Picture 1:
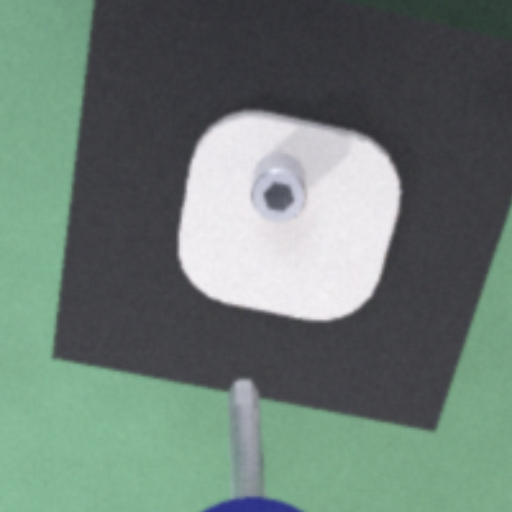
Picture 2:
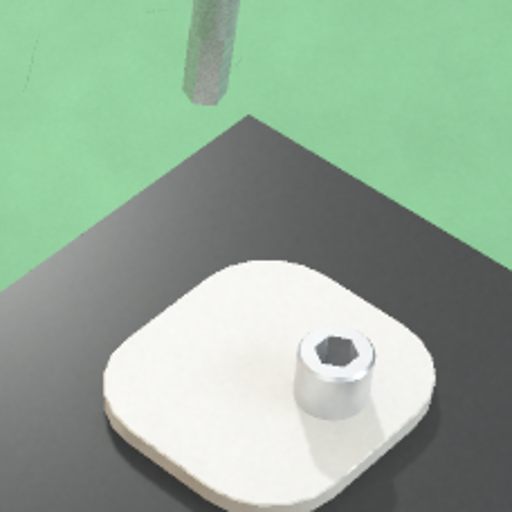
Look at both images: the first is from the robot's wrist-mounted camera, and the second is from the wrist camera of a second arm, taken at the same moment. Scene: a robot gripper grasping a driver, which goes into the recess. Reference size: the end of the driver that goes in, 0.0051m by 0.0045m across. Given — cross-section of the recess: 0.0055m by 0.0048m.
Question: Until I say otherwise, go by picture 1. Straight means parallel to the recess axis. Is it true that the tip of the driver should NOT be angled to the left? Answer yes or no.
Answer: yes
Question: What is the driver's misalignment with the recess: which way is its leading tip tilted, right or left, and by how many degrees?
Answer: Left, 2.4 degrees
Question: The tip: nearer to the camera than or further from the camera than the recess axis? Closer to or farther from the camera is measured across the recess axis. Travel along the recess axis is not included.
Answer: Further
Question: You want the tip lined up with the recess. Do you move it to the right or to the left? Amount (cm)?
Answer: Right, 0.50 cm
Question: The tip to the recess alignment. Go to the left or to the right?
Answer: Right
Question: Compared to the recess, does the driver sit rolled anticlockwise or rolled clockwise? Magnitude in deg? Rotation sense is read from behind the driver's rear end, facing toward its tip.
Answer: Anticlockwise, 12.3°
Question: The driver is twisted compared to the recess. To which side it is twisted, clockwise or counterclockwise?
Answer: Counterclockwise
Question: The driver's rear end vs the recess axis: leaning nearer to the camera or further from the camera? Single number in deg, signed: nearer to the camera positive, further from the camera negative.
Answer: 5.7
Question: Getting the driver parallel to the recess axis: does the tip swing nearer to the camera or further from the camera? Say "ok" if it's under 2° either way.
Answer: Nearer
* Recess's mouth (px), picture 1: (278, 197)
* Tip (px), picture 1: (243, 392)
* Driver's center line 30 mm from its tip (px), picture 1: (247, 477)
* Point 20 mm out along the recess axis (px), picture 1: (278, 249)
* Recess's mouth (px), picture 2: (336, 351)
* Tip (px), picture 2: (204, 92)
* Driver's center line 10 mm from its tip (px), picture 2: (213, 24)
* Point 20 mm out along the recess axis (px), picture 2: (354, 225)
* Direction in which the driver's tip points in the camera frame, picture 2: [-0.03, 0.51, 0.86]
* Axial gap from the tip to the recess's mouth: 2.48 cm
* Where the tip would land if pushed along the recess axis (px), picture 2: (196, 253)
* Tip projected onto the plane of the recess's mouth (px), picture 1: (246, 321)
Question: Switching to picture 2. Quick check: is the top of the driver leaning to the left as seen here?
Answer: No.
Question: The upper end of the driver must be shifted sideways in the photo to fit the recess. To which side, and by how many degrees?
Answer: Left, 4.0°
